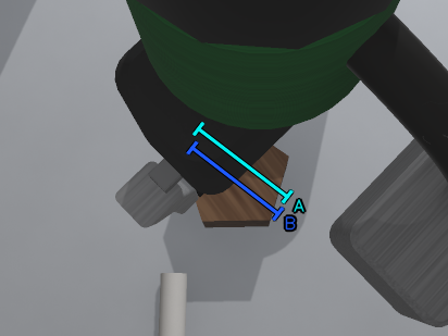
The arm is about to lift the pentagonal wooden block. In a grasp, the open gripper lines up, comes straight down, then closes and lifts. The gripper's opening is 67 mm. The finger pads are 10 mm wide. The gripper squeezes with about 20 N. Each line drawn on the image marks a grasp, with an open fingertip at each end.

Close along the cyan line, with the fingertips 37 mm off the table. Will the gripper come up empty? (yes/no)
yes
